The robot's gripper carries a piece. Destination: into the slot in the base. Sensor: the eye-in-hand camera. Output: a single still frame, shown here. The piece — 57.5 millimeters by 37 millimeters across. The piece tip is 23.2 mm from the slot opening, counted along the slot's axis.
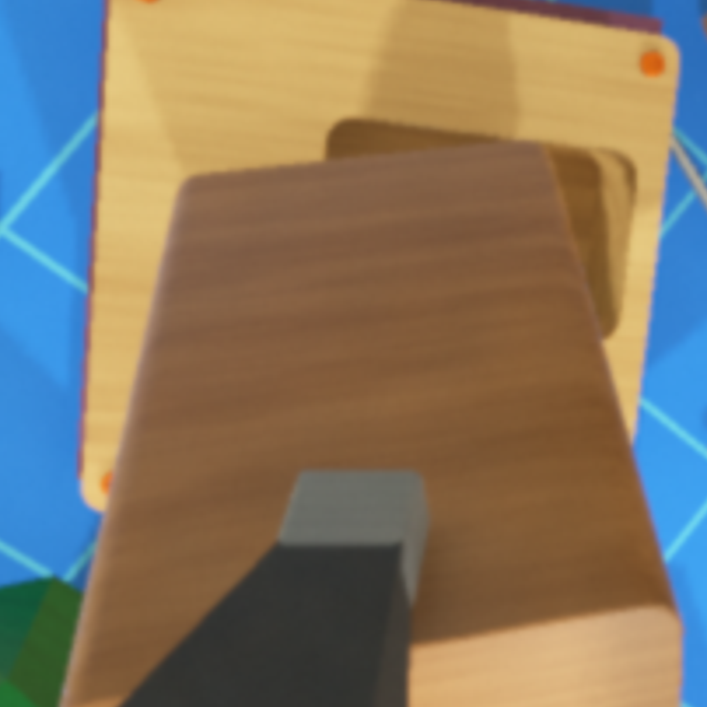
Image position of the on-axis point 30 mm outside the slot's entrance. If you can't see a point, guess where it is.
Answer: (504, 249)
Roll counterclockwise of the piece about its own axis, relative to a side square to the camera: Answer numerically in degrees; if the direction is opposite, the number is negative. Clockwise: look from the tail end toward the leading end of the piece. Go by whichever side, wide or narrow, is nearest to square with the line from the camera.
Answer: 6
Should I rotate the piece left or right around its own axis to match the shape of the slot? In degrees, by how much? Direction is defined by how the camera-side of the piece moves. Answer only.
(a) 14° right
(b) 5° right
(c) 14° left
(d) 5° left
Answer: a
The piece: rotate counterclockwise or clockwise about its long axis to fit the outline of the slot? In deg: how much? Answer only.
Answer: clockwise, 14°
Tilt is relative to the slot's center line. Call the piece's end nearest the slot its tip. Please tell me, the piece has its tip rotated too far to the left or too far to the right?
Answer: Too far to the right.
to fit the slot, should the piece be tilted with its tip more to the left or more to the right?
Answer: left
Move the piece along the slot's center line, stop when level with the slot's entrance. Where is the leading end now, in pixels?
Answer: (376, 241)
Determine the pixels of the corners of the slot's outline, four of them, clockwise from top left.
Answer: (327, 112), (640, 152), (618, 344), (310, 321)
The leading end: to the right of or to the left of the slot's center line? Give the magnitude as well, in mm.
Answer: left, 19.0 mm
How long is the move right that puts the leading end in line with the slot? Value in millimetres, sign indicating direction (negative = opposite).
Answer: 19.0
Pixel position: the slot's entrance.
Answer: (480, 234)
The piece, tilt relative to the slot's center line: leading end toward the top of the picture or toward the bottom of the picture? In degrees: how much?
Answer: up, 29°
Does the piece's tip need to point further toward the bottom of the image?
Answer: Yes
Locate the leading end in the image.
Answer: (382, 253)
